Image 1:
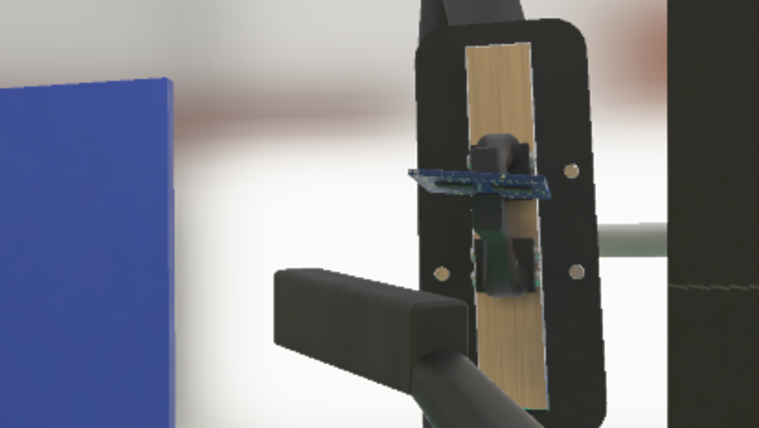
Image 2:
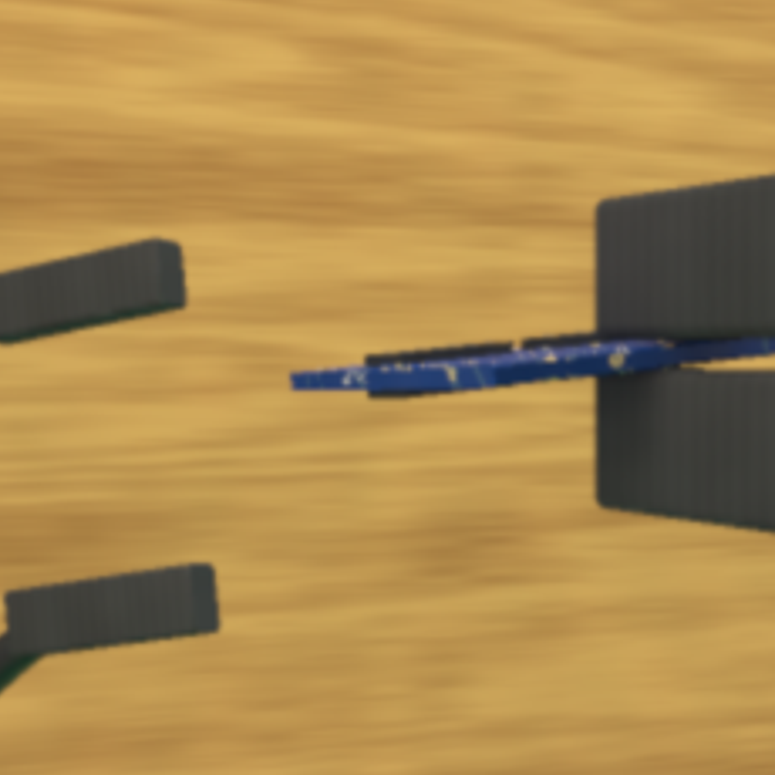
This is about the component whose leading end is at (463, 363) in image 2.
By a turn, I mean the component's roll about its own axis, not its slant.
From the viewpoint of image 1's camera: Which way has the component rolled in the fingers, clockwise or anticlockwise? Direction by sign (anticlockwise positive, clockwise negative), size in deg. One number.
-6
